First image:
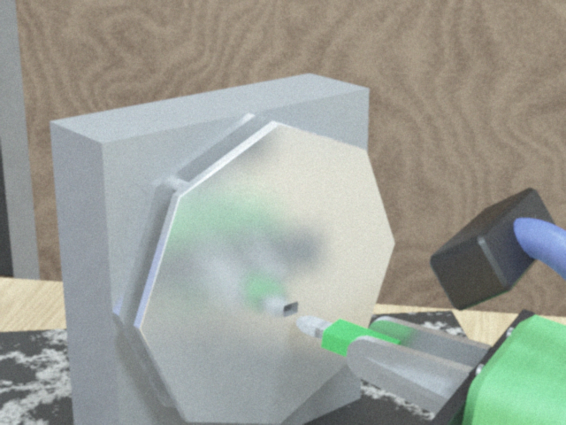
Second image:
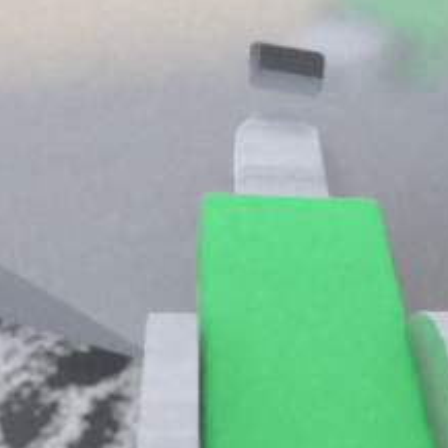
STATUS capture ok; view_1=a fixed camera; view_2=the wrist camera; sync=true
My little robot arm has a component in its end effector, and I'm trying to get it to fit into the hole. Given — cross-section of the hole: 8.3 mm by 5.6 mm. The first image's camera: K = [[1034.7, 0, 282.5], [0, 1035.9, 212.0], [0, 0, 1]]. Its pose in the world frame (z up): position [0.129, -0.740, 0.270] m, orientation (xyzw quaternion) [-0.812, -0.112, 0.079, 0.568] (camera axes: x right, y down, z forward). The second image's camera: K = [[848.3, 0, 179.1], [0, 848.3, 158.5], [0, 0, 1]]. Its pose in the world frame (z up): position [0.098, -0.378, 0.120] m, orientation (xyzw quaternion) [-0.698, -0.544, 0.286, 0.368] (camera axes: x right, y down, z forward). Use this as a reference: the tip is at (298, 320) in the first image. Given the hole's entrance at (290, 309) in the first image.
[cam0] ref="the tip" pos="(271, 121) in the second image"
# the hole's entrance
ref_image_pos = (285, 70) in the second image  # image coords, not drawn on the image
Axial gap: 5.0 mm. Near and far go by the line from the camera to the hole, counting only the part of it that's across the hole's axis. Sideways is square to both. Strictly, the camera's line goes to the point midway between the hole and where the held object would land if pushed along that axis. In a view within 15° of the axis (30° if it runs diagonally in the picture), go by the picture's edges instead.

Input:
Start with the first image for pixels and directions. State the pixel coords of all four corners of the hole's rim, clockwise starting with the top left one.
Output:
(283, 306), (298, 300), (298, 312), (283, 317)
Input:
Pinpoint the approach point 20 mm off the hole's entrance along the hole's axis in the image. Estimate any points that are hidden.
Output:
(321, 325)
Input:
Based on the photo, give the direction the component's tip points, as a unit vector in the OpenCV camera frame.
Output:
[-0.86, -0.28, 0.43]
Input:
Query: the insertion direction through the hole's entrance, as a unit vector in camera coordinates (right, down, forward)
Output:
[-0.64, -0.26, 0.72]
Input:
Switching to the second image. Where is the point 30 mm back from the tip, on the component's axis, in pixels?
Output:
(300, 358)
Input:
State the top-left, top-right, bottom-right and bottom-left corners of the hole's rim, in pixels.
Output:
(250, 40), (326, 53), (321, 99), (247, 86)
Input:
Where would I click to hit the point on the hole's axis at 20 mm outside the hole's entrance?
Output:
(229, 170)
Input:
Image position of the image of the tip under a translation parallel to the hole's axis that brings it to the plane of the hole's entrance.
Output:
(284, 98)
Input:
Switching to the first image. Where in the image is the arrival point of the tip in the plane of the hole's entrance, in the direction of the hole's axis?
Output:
(291, 316)
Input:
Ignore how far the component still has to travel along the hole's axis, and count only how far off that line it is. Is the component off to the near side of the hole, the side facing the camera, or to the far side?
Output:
far
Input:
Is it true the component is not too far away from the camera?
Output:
No
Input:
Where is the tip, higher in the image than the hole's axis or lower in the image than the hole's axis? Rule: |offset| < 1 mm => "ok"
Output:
Lower
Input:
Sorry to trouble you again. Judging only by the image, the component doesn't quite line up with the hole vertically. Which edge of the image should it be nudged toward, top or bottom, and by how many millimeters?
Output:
Top, 2.8 mm
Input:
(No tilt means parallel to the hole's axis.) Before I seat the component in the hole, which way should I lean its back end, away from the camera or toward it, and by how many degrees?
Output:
Toward the camera, by 20.1 degrees.
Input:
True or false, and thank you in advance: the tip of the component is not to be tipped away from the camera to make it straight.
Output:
False
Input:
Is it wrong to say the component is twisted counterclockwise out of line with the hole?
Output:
Yes
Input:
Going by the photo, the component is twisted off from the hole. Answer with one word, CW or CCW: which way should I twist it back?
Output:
CCW
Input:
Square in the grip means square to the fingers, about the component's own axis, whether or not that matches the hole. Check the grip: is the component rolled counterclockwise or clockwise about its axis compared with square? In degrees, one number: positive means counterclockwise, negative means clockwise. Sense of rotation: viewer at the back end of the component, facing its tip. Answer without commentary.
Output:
-3.9
